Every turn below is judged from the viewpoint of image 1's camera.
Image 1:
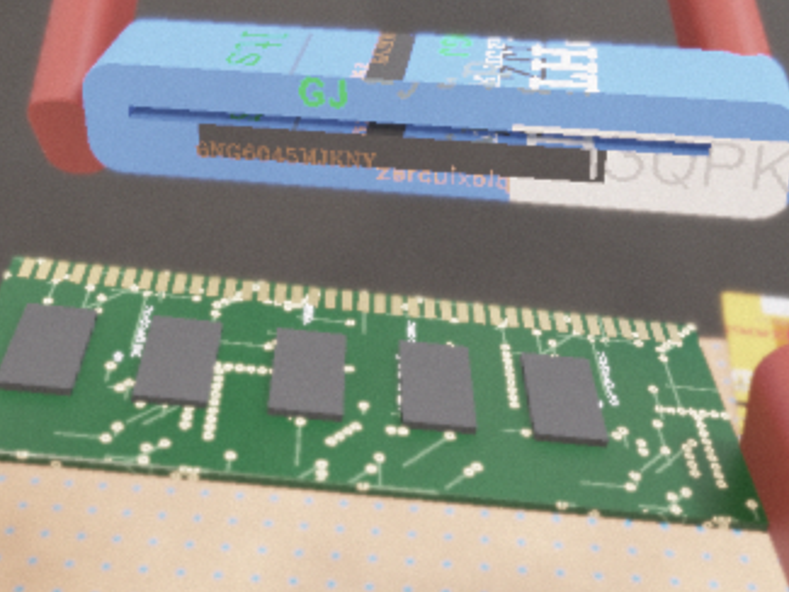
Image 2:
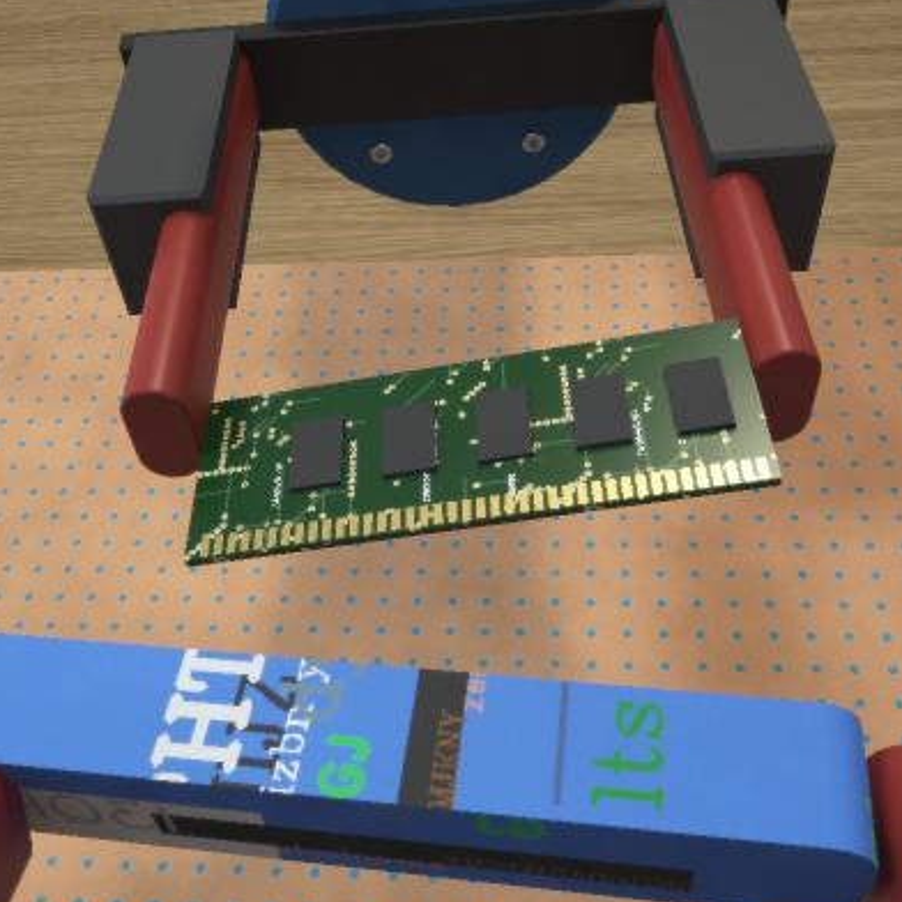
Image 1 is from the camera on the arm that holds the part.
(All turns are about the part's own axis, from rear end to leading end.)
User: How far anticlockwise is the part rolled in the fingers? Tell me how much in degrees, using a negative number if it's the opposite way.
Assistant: -8
